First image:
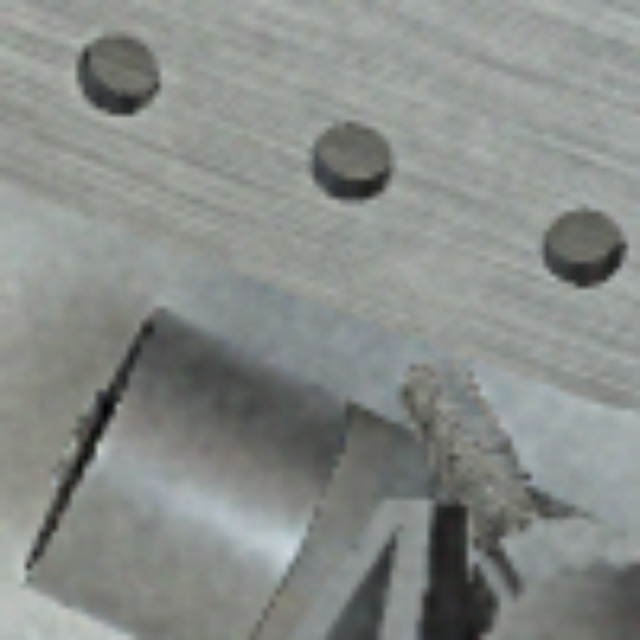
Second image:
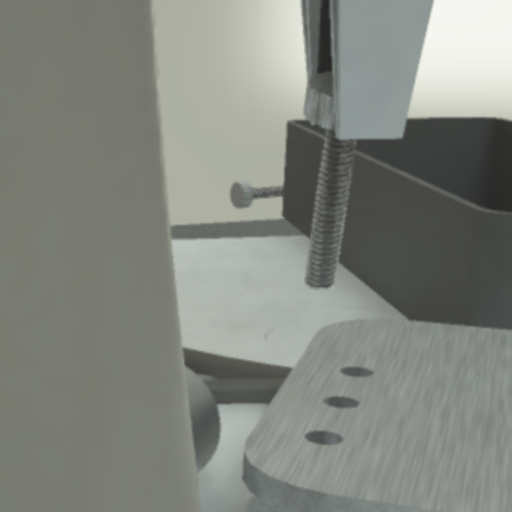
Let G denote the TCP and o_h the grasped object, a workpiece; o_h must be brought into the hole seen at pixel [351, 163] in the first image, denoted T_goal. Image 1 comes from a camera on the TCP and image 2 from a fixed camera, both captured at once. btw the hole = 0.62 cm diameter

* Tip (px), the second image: x=319, y=283
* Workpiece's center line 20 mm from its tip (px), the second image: x=335, y=172
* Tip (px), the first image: x=435, y=389
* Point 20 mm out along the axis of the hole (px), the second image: x=349, y=292

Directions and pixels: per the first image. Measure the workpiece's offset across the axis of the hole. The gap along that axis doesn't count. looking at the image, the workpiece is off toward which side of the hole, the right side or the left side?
the right side

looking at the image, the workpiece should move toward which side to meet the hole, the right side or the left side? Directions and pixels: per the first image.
the left side
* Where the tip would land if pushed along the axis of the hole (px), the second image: x=310, y=416
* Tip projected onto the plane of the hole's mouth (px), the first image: x=452, y=249
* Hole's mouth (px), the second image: x=341, y=402
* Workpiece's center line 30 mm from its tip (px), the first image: x=562, y=618

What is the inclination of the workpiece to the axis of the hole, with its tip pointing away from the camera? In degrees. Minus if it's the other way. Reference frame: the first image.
4

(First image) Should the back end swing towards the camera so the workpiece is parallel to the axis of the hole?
No
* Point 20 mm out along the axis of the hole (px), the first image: x=325, y=271

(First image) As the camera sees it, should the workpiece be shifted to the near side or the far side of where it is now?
the near side

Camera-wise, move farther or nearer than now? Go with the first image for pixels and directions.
Nearer

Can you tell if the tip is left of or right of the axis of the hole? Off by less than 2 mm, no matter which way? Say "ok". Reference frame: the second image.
Left

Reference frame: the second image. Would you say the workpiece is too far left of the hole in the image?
Yes
